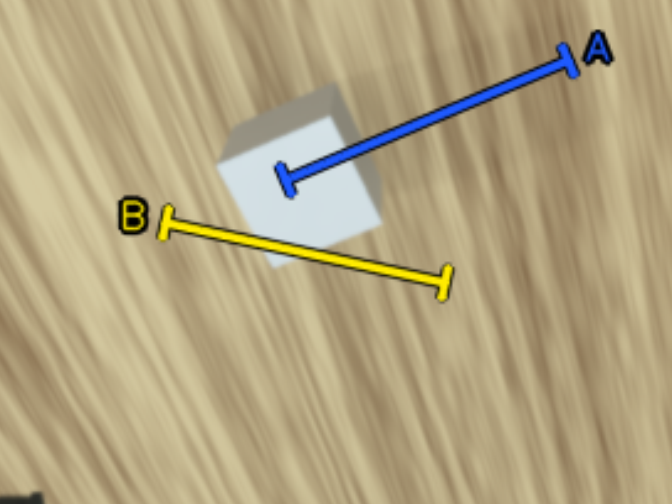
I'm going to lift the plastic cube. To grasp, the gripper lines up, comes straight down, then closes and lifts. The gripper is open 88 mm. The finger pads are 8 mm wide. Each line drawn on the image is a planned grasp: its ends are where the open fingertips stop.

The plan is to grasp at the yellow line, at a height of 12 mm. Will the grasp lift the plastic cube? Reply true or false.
false
